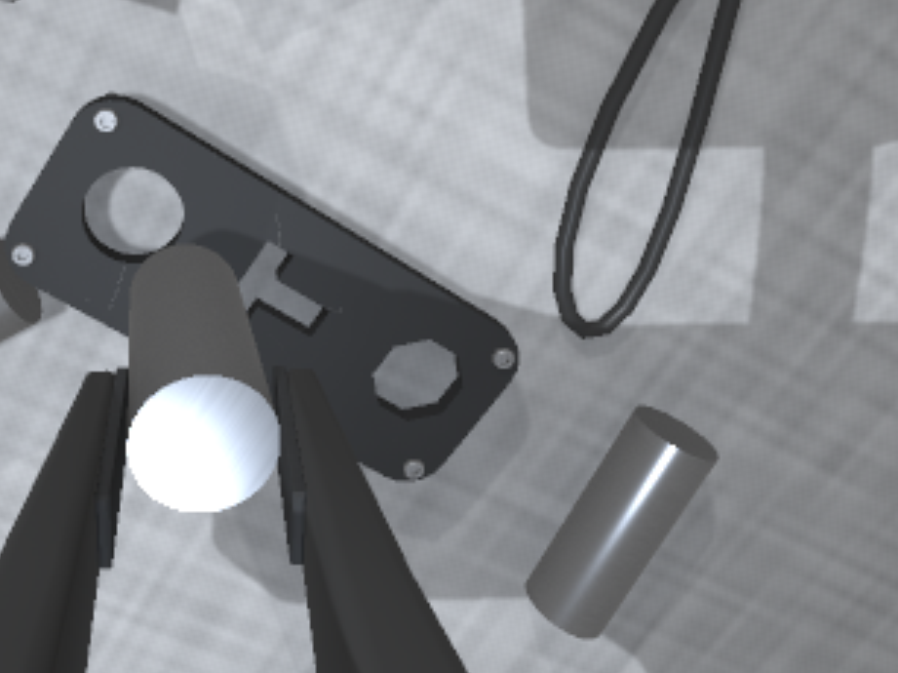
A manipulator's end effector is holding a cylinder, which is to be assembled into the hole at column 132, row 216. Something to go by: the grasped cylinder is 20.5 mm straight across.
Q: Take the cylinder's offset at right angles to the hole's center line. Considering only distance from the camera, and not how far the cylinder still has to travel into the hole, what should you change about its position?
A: Move it closer to the camera
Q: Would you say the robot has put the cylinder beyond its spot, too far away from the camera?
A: Yes
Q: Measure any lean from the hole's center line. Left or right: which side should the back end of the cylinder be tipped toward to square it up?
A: Left
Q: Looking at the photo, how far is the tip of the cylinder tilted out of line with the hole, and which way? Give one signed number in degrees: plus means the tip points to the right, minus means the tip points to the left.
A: -3°
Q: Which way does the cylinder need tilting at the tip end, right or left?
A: Right
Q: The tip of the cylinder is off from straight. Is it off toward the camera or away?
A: away
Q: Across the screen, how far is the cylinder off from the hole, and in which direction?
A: 12 mm to the right
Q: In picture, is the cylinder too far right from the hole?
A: Yes
